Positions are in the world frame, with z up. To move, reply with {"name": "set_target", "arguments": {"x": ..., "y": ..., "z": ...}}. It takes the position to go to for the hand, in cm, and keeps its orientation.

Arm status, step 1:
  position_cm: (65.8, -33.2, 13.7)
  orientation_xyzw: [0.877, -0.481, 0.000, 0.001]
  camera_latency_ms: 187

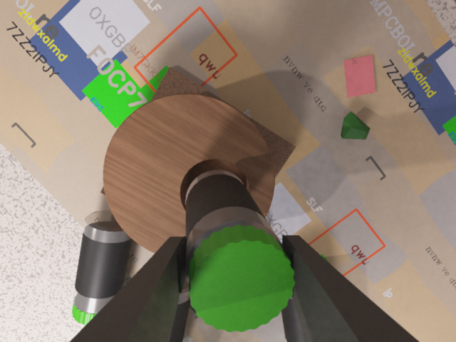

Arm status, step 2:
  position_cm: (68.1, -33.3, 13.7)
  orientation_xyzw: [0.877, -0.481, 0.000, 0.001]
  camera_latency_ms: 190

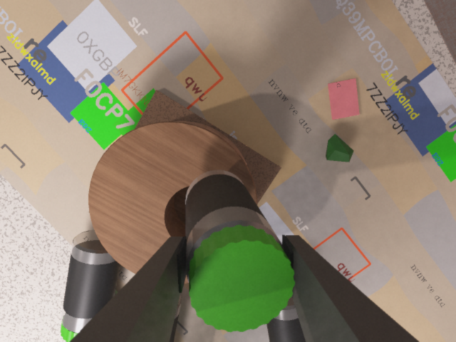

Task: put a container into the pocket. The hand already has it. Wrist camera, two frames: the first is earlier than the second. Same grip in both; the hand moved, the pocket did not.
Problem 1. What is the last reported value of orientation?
[0.877, -0.481, 0.000, 0.001]

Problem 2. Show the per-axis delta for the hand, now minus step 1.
(2.3, -0.1, 0.0)

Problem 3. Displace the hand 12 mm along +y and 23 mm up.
{"name": "set_target", "arguments": {"x": 68.1, "y": -32.1, "z": 16.0}}
